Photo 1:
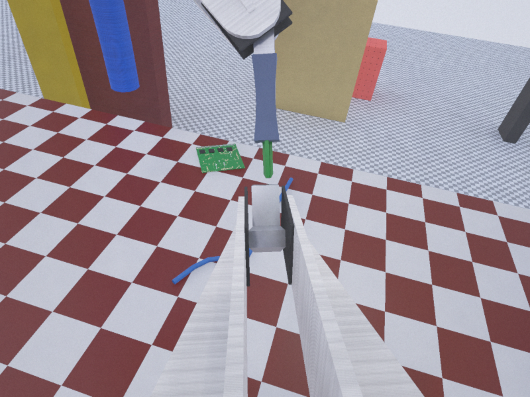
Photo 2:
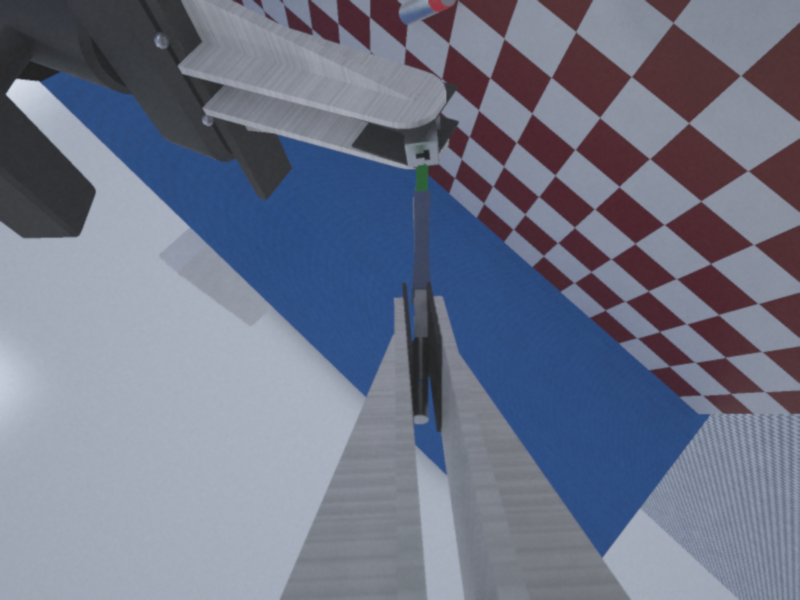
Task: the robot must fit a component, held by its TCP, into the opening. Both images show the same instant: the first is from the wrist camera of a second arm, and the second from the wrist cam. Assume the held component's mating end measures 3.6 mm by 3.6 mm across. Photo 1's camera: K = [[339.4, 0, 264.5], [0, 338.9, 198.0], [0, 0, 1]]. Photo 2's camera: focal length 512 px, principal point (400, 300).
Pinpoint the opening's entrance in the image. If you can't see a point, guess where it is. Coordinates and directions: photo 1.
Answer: (264, 185)
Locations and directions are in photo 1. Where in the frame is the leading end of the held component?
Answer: (268, 178)
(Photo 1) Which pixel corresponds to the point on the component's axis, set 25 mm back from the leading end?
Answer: (266, 110)
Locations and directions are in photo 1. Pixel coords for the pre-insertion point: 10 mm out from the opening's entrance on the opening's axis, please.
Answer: (263, 159)
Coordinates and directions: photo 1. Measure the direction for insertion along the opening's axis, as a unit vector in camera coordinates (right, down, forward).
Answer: [0.03, 1.00, -0.08]
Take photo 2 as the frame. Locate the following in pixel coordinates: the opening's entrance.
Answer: (422, 155)
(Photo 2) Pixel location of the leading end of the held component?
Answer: (422, 165)
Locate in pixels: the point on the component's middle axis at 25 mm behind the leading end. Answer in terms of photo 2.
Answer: (421, 233)
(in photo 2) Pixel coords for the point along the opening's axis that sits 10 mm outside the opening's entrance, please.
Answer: (424, 180)
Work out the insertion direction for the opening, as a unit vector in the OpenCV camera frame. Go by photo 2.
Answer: [-0.04, -0.88, 0.48]
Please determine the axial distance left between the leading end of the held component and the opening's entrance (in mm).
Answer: 2.8
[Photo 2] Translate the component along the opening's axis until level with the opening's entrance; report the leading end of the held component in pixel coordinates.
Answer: (421, 158)
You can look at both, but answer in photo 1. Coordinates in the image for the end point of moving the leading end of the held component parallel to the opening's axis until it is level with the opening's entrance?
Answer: (268, 185)
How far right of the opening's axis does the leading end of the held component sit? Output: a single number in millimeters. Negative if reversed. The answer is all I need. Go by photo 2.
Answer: -0.5
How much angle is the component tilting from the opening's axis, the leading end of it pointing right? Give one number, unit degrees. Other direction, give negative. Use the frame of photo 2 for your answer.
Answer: 4
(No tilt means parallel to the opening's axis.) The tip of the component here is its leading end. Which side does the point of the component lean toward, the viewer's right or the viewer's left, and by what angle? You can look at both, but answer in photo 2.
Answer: The viewer's right, 4°
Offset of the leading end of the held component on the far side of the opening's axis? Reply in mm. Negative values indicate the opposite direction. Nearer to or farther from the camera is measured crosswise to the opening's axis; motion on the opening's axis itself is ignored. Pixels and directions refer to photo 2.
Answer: 1.4
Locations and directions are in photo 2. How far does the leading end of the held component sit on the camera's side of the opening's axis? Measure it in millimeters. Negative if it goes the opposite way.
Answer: -1.4
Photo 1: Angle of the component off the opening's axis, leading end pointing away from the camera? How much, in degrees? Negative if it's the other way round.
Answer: 4
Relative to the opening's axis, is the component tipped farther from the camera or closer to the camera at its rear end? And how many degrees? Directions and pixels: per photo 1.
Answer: 4° closer
